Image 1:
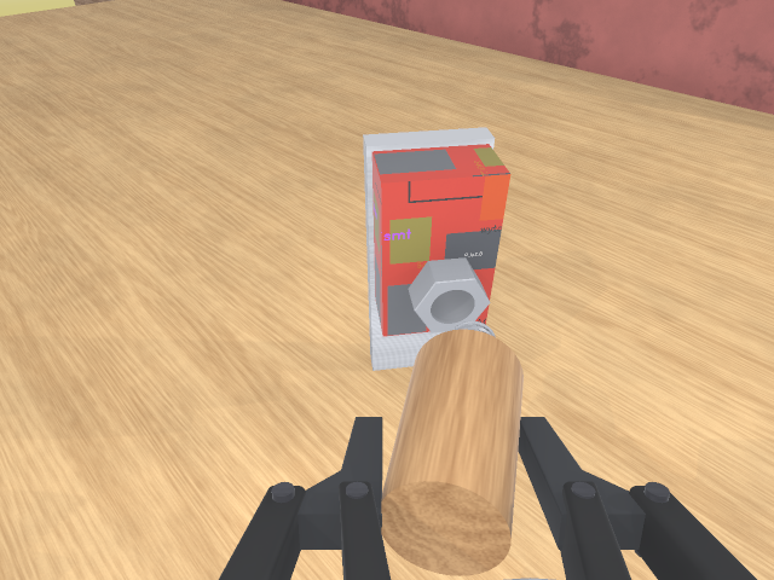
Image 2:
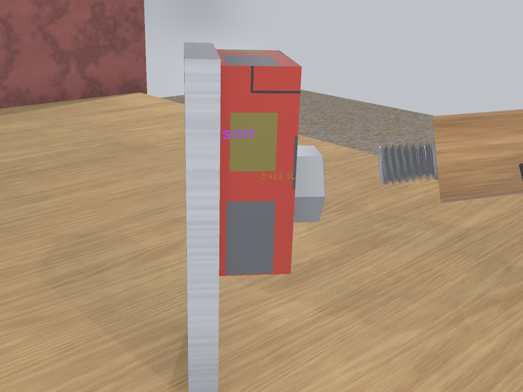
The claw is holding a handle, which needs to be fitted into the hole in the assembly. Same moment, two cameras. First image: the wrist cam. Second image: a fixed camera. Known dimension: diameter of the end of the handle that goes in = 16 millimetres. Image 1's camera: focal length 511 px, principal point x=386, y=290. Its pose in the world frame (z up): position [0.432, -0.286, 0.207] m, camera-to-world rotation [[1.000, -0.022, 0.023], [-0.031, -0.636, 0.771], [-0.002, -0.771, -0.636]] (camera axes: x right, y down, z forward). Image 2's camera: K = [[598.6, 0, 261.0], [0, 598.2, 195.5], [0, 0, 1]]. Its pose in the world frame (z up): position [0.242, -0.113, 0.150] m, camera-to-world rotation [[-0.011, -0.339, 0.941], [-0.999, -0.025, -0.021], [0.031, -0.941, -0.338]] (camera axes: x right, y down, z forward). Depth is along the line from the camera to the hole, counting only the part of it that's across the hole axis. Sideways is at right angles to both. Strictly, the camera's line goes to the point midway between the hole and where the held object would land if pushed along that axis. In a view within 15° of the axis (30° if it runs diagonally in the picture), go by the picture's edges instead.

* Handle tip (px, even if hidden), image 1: x=473, y=339
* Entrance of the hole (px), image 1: x=452, y=307
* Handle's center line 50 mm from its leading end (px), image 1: x=456, y=442
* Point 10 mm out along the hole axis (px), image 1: x=459, y=324
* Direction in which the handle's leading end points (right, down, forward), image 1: [0.23, -0.44, 0.87]
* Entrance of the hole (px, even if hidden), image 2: x=317, y=183
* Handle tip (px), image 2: x=380, y=165
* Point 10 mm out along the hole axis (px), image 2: x=342, y=183
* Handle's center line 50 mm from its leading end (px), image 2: x=519, y=151
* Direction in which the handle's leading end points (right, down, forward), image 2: [-0.95, 0.09, 0.30]
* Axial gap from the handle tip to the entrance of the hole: 24.9 mm
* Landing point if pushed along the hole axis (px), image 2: x=318, y=165
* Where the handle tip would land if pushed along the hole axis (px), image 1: x=455, y=293
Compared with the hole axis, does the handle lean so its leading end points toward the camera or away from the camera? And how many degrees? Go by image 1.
Away, 20°
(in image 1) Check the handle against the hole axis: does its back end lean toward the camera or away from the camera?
Toward
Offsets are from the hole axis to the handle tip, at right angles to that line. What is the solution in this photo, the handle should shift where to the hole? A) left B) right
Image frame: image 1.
A
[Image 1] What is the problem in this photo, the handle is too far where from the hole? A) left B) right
B
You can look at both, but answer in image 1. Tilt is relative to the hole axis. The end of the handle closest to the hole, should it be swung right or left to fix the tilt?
It should be swung left.
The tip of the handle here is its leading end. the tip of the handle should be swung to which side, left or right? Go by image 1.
left
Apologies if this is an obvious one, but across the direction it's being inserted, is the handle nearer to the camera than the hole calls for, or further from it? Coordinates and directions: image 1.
nearer
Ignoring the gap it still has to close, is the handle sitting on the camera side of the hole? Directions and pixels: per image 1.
Yes
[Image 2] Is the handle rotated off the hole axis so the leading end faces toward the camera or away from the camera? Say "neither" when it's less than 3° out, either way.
Away
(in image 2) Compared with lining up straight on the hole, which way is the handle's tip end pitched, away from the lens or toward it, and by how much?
Away from the lens, 25°
